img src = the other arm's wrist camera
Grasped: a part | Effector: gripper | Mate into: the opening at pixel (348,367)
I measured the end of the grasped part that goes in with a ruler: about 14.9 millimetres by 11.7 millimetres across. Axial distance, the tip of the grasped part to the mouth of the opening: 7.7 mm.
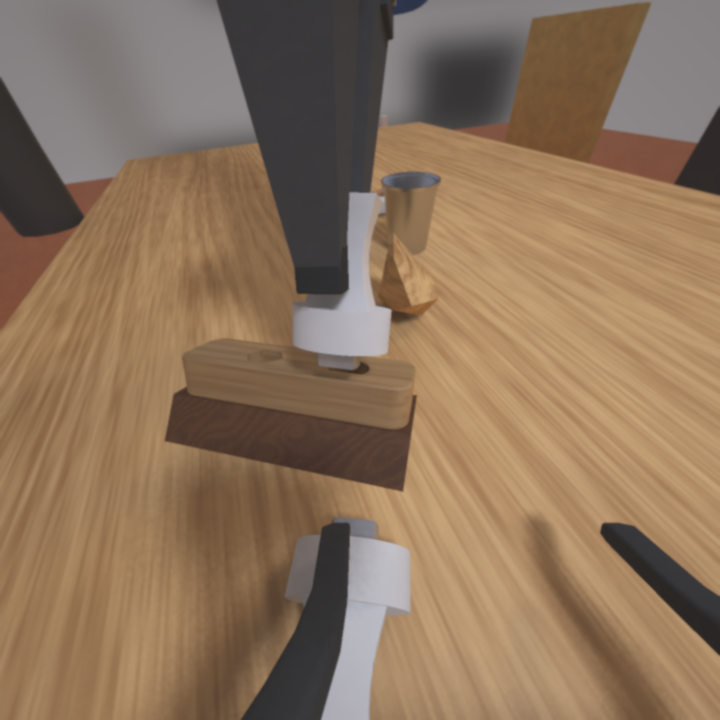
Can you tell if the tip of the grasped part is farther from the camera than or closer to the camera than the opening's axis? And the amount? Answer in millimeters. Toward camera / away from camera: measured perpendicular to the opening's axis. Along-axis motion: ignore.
closer, 15.9 mm
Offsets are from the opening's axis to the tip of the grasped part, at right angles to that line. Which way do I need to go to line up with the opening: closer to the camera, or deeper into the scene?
Deeper into the scene.
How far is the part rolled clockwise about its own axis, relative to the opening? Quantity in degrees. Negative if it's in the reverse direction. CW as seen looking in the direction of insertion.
-2
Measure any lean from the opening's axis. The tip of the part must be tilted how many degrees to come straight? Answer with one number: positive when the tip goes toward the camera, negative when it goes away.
-3°
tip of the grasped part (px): x=338, y=364
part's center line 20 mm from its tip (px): x=340, y=307
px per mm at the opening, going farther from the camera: 0.9
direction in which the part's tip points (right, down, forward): [-0.05, 0.95, 0.31]
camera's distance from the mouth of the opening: 12.9 cm
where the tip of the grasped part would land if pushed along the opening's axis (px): x=338, y=384
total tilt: 3°
